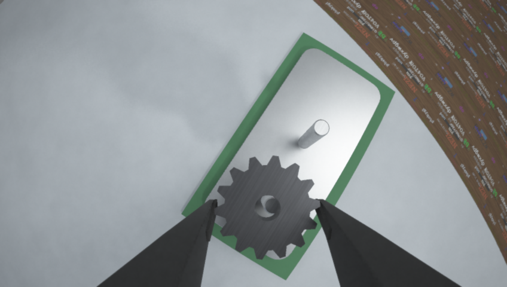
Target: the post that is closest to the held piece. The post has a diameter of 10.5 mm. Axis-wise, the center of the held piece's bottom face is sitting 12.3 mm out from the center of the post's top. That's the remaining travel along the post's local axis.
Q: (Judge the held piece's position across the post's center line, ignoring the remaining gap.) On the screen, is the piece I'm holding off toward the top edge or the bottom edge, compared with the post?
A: top
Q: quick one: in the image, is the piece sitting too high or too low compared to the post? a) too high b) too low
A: a
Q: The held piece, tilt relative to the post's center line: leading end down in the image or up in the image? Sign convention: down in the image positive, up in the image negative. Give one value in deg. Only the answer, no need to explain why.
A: 0
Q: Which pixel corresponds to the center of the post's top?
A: (272, 205)
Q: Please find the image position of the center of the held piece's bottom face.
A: (266, 205)
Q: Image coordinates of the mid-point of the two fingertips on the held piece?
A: (266, 204)
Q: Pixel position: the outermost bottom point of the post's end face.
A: (272, 213)
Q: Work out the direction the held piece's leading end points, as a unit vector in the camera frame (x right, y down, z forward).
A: [0.00, 0.15, 0.99]
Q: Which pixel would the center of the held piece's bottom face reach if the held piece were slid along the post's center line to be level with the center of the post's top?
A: (265, 204)
